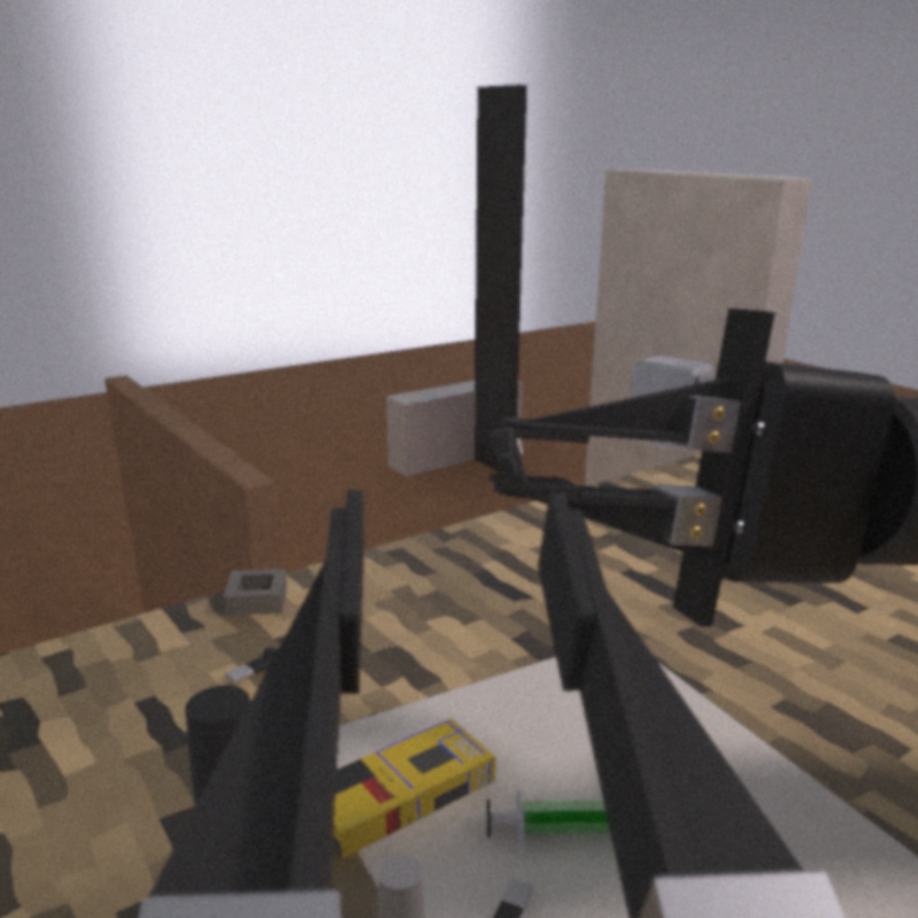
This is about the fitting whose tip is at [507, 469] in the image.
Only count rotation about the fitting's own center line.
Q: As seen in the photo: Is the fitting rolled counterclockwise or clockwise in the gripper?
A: counterclockwise

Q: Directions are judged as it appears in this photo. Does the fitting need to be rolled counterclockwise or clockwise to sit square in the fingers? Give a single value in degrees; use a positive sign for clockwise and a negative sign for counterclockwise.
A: 24
